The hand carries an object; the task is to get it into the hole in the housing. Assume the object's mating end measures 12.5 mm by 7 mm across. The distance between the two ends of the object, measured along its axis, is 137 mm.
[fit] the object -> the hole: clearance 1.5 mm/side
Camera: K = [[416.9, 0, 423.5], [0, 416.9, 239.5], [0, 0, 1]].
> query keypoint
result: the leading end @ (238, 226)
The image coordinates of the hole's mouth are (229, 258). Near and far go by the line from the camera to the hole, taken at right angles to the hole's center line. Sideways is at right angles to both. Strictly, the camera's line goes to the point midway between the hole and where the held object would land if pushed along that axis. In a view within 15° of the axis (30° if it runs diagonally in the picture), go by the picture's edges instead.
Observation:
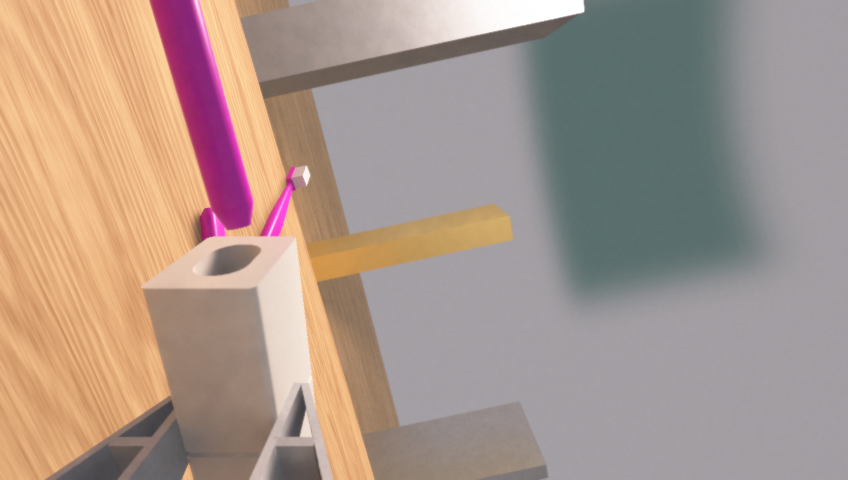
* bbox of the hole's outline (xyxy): [192, 244, 261, 275]
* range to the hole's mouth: 8.9 cm
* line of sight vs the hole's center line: 69°
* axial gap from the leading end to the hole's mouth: 7 mm
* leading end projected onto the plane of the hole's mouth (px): (244, 261)
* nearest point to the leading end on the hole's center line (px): (222, 223)
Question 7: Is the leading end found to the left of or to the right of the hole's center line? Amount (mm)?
3 mm right
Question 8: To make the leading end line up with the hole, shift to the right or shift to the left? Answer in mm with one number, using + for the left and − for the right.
3
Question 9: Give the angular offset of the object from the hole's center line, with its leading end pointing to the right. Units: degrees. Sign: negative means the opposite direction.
6
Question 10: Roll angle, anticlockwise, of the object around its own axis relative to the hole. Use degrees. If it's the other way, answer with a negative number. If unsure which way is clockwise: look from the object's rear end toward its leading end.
27
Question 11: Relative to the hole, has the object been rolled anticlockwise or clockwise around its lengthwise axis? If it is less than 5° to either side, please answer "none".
anticlockwise
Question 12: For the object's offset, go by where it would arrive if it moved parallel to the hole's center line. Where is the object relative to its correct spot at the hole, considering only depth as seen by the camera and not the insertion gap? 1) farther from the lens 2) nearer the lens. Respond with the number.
2
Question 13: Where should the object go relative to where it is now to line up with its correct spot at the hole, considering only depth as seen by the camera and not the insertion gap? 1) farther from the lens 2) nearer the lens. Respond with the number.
1
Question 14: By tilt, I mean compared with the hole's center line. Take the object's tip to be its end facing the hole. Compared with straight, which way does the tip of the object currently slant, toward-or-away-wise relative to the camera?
Toward the camera
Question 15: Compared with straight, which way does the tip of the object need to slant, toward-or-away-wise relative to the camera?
Away from the camera
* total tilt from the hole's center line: 12°
